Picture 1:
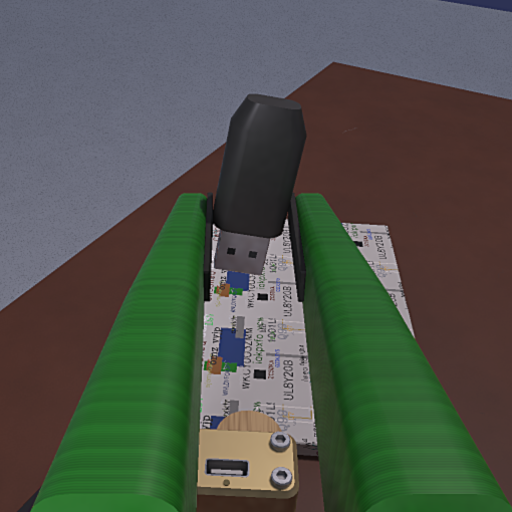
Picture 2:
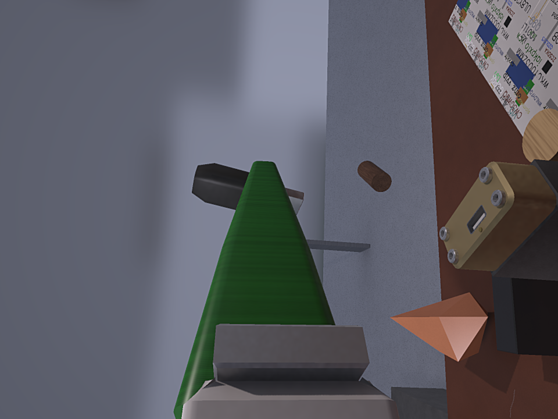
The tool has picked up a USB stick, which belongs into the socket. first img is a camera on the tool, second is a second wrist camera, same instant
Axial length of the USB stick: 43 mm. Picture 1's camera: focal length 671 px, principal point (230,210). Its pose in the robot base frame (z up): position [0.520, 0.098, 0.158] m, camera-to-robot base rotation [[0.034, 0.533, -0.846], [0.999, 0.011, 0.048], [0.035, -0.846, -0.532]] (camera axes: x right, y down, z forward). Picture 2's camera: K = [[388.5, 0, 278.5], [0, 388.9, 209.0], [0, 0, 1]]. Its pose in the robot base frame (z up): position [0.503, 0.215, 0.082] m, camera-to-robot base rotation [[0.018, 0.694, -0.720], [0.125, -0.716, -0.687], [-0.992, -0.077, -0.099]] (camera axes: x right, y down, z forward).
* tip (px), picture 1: (237,267)
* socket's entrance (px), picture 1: (227,467)
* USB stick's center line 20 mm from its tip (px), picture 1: (253,196)
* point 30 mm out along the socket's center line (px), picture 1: (230,400)
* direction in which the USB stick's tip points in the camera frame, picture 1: [-0.18, 0.88, 0.44]
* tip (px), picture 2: (299,206)
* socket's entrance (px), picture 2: (476,219)
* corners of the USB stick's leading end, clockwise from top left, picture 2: (304,192), (303,199), (294,219), (295,211)
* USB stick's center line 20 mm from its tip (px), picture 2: (252,194)
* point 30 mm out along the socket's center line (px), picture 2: (409,214)
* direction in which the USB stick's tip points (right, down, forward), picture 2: [0.96, 0.24, 0.14]
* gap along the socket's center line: 77.3 mm
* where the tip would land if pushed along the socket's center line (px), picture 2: (476,220)
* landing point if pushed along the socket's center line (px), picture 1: (227,468)
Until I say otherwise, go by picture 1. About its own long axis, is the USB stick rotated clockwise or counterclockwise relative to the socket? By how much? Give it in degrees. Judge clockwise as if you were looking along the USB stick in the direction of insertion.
counterclockwise, 2°
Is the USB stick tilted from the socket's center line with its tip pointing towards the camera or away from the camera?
towards
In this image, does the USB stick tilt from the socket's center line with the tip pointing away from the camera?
no
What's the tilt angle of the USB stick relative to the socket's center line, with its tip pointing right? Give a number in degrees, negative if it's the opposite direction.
-8
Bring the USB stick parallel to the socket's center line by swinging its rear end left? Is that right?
yes
